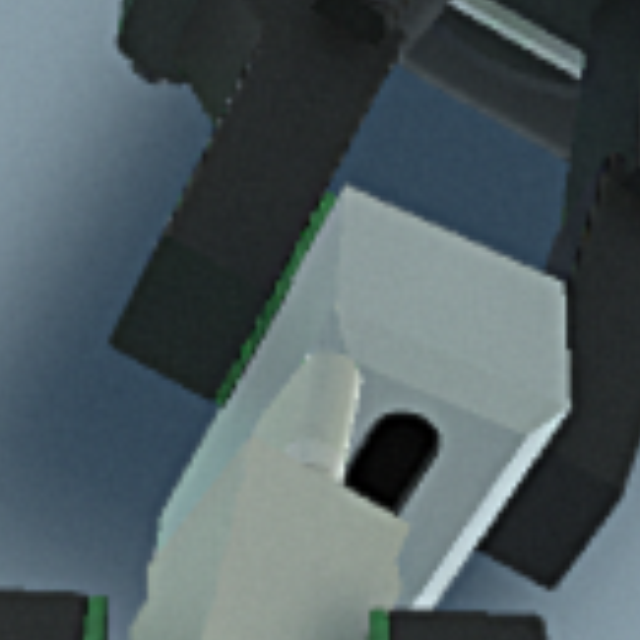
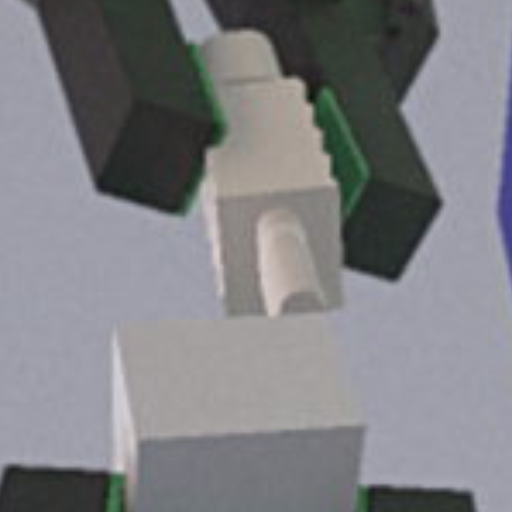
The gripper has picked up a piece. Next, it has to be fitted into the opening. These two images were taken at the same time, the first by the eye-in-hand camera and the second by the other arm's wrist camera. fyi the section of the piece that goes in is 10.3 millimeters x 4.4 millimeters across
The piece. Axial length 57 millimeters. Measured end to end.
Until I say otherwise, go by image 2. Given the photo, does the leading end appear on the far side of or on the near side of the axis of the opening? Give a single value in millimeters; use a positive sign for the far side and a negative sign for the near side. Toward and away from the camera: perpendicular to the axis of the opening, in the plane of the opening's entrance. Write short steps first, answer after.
Image 2: leading end at (303, 337), opening at (218, 394)
Image 1: leading end at (308, 402), opening at (383, 472)
Let g be the gap along the axis, d the offset away from image 2's camera, and s the offset to the right in image 2
s ≈ 9.0 mm
In image 2 it looks 3.1 mm out along the axis: 0.6 g - 0.8 d + 0.04 s = 3.1
In image 1 it looks -4.7 mm out along the axis: 0.6 g + 0.6 d - 0.53 s = -4.7
Solving: g = 2.0 mm, d = -1.9 mm
So: -1.9
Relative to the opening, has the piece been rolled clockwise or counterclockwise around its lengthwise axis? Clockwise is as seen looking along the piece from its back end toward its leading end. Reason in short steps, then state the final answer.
Across its leading end, its midline runs from (280, 339) to (325, 334)
Matched to the opening, that would run from (280, 337) to (325, 336)
So it's rolled about 6° clockwise
So: Clockwise
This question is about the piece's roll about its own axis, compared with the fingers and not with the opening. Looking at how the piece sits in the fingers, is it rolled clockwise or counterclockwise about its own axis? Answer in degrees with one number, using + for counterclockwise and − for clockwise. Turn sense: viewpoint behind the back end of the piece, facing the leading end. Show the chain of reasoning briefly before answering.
Across its leading end, its midline runs from (280, 339) to (325, 334)
Square in the fingers, that would run from (282, 330) to (323, 343)
So it's rolled about 28° clockwise
So: -28
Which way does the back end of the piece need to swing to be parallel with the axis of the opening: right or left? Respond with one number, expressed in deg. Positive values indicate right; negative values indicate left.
-2
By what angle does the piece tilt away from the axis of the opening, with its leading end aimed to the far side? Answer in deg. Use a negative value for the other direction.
-4
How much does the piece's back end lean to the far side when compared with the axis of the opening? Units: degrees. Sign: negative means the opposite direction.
4
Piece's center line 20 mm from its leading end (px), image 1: (267, 587)
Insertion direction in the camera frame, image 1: [0.09, -0.68, 0.73]
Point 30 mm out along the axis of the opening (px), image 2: (174, 227)
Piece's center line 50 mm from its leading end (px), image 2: (243, 115)
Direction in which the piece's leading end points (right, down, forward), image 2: [0.12, 0.62, -0.77]
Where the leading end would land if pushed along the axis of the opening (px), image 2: (307, 350)
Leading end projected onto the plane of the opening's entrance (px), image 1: (309, 385)
